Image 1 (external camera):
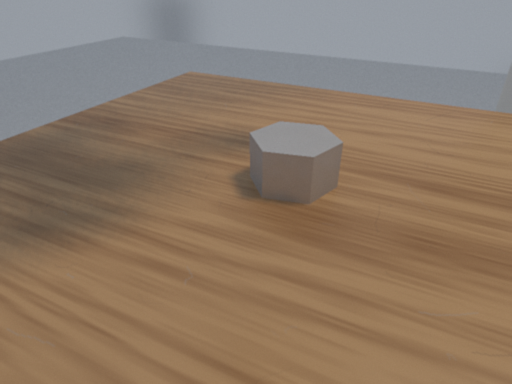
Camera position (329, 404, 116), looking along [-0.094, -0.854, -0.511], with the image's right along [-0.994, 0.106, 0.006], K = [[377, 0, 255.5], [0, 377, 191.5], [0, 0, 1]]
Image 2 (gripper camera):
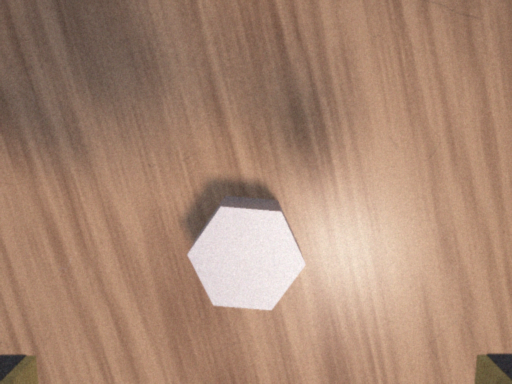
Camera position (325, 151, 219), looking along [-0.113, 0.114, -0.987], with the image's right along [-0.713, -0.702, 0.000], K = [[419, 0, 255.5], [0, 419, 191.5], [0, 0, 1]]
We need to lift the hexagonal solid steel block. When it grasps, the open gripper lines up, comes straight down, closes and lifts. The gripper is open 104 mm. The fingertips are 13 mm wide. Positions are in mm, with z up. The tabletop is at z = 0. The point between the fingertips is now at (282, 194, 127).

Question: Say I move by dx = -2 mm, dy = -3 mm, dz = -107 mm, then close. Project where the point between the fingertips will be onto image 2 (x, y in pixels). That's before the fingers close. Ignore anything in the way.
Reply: (263, 247)

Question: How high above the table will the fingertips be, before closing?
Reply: 20 mm

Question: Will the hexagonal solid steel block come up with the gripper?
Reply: Yes
